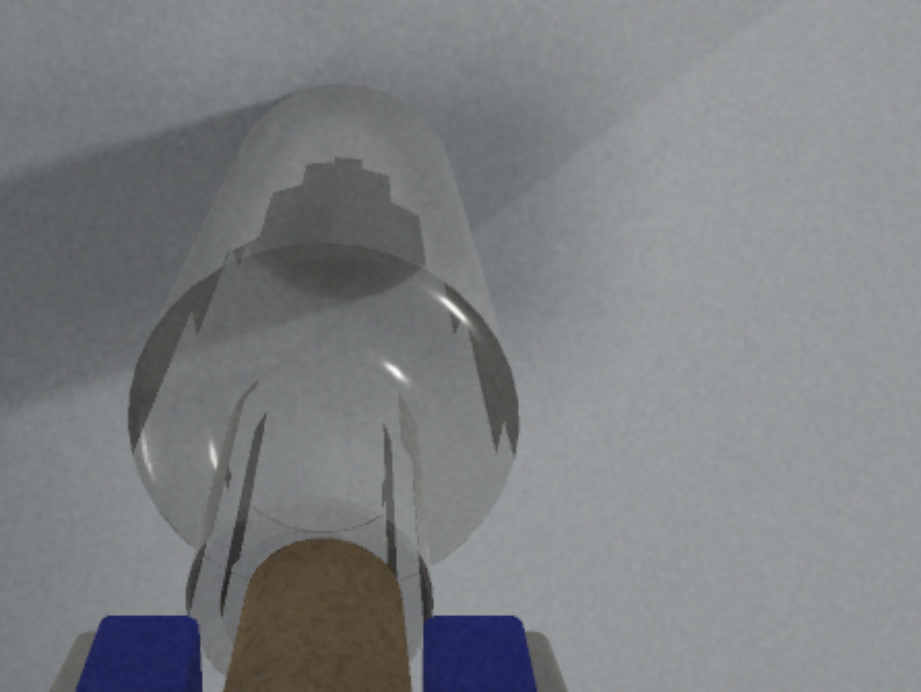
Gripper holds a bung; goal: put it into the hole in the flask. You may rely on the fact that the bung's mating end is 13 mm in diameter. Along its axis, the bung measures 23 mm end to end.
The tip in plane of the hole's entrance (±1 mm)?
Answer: yes
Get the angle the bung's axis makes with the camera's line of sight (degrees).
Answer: 38
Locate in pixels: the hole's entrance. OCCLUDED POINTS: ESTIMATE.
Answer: [309, 607]
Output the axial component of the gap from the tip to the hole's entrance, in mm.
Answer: 0.2
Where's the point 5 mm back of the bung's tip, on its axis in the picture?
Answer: [321, 651]
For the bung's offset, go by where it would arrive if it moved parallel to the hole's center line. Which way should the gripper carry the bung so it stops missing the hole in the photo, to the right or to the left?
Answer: It should carry it to the left.
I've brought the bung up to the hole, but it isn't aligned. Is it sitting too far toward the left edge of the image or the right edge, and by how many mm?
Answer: The right edge, 1.1 mm
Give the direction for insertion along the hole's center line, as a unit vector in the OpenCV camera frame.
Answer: [0.00, -0.28, 0.96]
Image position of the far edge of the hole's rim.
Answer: [304, 681]
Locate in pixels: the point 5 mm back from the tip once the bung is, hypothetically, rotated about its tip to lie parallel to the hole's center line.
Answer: [321, 651]
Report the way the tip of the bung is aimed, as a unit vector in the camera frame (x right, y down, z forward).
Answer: [0.00, -0.28, 0.96]
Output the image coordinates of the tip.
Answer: [323, 606]
